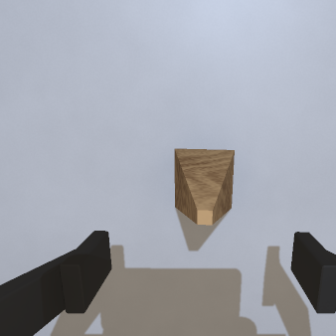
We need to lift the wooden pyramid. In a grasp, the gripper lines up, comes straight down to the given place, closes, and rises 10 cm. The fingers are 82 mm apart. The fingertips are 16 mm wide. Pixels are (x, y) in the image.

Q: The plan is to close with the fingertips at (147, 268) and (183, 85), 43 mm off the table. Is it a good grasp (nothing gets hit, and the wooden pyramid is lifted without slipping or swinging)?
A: No.
